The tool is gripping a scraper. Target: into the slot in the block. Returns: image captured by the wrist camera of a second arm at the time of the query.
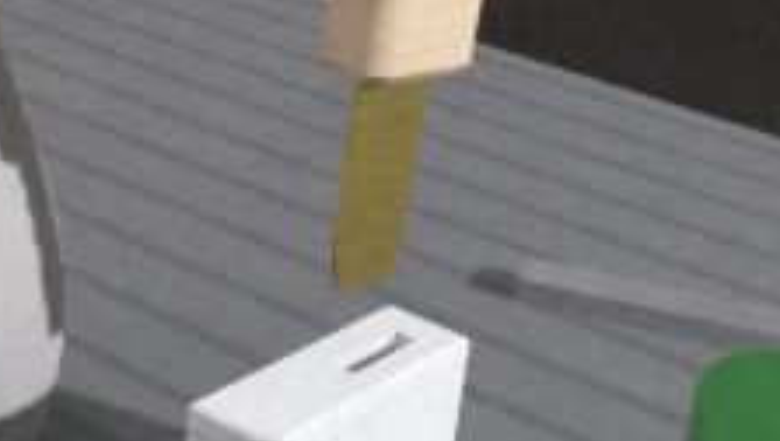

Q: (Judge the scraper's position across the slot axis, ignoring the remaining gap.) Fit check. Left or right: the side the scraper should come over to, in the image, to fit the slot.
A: Right
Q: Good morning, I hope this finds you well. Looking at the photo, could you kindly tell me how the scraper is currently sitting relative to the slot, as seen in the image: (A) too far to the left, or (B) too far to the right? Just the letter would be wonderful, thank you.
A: A
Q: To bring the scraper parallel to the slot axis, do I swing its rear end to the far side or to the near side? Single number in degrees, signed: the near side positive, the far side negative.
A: 0
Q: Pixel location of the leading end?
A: (360, 284)
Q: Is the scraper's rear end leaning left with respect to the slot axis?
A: No
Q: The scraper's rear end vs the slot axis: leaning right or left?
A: Right
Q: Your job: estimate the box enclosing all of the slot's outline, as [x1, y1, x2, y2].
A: [332, 330, 416, 373]
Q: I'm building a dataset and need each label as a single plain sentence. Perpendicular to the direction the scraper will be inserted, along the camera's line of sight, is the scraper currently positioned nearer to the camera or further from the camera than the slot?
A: It is positioned nearer to the camera.
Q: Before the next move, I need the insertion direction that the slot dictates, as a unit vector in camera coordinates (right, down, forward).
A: [-0.08, 0.87, 0.49]
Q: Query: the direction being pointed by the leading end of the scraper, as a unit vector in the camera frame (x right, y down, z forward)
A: [-0.11, 0.86, 0.49]
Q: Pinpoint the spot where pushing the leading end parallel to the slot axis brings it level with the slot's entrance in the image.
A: (351, 362)
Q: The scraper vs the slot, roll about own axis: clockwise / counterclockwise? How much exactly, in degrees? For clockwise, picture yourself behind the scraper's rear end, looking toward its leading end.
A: Clockwise, 11°
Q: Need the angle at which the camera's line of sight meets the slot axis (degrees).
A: 62°
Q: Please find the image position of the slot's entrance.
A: (375, 351)
